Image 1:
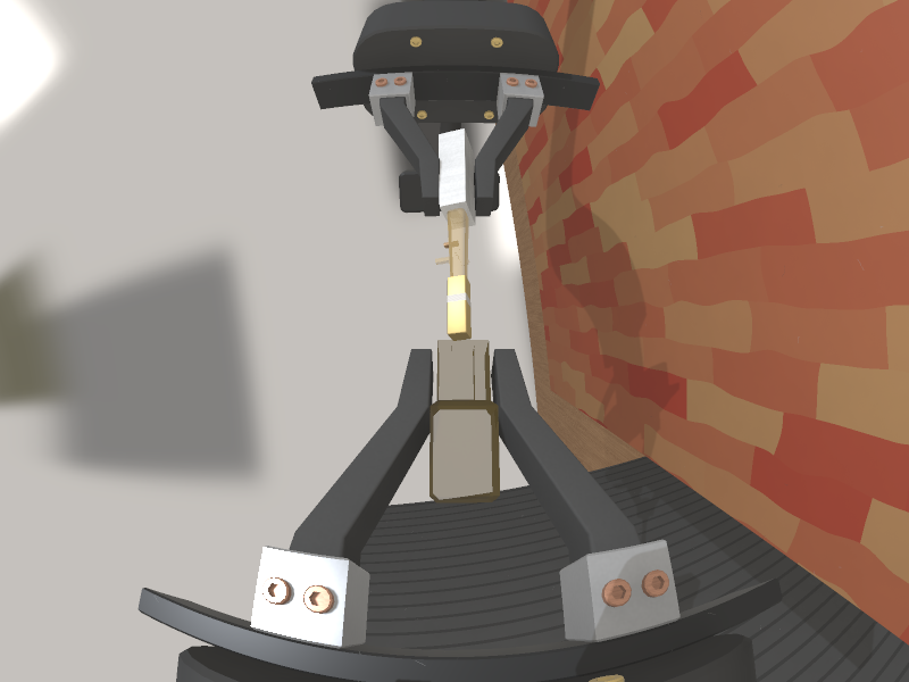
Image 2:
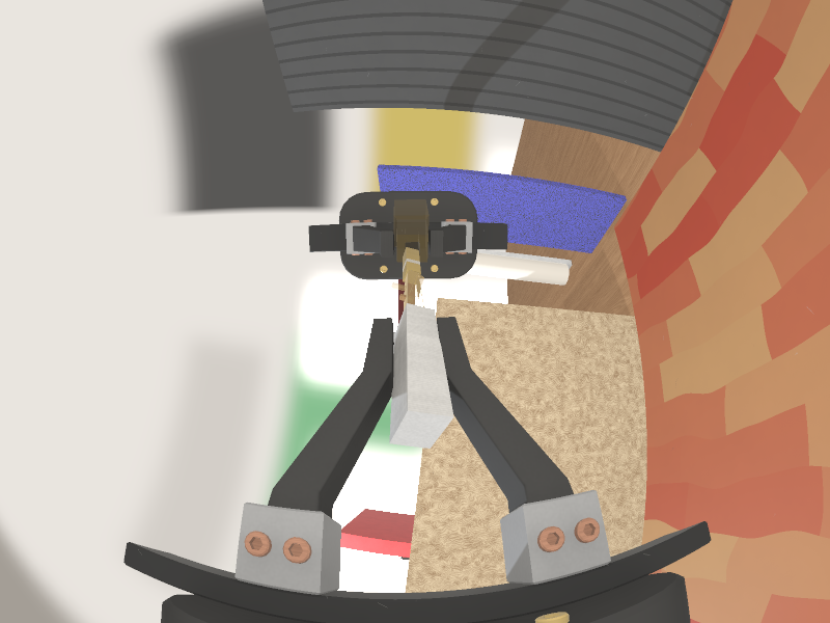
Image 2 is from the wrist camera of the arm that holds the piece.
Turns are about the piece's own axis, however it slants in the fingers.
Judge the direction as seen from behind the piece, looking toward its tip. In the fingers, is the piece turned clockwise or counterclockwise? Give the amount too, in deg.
17 degrees clockwise
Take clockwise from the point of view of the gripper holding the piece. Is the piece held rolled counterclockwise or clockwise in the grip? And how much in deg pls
17 degrees clockwise
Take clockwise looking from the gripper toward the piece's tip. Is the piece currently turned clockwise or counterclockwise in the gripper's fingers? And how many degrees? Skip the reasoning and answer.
17 degrees clockwise
